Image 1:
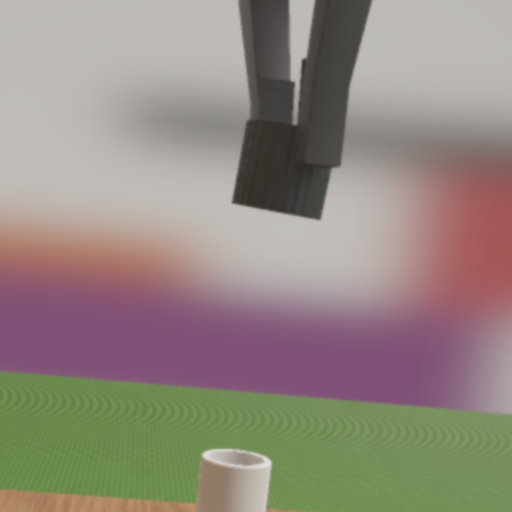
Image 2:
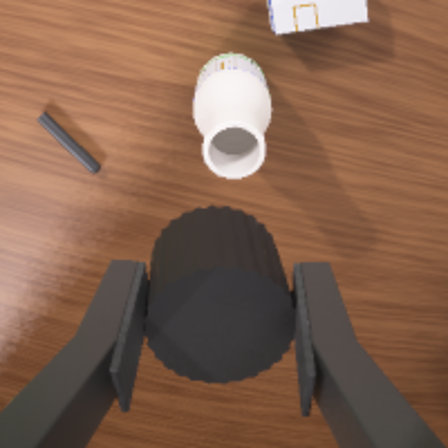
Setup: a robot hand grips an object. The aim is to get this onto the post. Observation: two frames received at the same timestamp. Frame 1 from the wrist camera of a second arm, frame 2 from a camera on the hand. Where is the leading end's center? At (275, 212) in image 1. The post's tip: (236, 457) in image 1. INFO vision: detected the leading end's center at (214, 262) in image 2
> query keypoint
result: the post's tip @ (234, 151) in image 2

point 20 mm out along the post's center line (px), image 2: (235, 174)
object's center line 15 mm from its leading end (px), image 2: (218, 299)
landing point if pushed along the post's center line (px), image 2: (218, 134)
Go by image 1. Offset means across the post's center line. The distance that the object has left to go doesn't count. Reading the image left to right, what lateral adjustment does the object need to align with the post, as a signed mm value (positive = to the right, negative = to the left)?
-3.9 mm
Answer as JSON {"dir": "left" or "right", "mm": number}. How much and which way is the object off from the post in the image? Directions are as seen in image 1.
{"dir": "right", "mm": 3.9}
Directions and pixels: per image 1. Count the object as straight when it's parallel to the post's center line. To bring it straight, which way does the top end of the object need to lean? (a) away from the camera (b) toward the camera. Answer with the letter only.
a
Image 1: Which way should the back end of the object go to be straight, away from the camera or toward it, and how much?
Away from the camera, 2 degrees.
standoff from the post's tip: 80.0 mm
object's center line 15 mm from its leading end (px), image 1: (285, 163)
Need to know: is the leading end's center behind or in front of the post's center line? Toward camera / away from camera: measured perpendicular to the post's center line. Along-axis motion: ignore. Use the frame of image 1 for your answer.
behind
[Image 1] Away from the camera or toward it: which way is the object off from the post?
away
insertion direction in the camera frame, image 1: [-0.09, 0.96, 0.26]
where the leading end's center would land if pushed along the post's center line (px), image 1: (248, 453)
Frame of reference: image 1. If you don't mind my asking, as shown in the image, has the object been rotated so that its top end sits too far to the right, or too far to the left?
Its top end sits 5° too far to the right.
